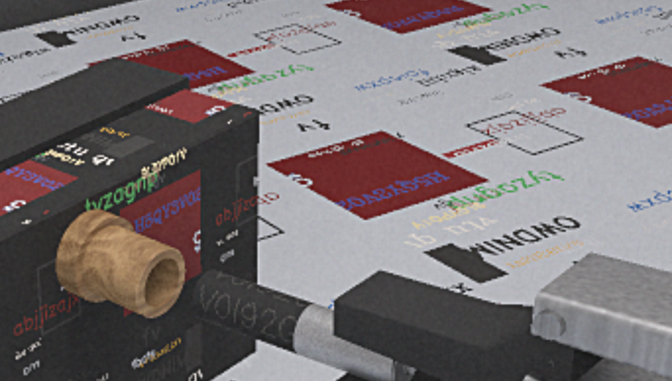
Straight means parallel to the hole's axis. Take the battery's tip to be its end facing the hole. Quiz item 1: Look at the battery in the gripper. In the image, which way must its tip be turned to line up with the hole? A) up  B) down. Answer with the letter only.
A
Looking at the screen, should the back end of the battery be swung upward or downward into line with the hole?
downward
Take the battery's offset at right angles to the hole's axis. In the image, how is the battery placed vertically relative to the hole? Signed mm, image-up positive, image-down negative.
+1.5 mm
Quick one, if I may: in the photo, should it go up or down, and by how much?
Down, 1.5 mm
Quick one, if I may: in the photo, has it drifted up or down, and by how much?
Up, 1.5 mm
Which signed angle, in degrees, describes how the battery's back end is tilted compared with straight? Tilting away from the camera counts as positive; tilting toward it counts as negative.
+3°
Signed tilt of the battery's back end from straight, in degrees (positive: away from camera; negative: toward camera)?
+3°
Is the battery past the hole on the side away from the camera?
No
